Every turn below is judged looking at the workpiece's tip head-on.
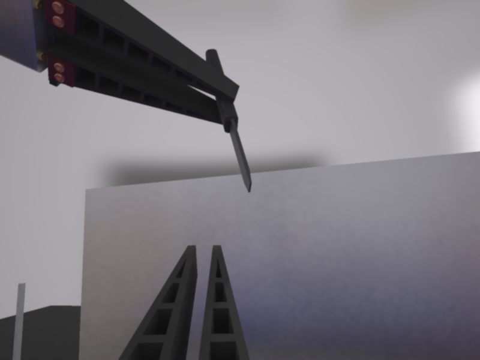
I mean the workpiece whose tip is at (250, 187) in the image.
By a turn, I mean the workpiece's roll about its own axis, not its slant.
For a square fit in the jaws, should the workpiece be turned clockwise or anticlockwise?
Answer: clockwise
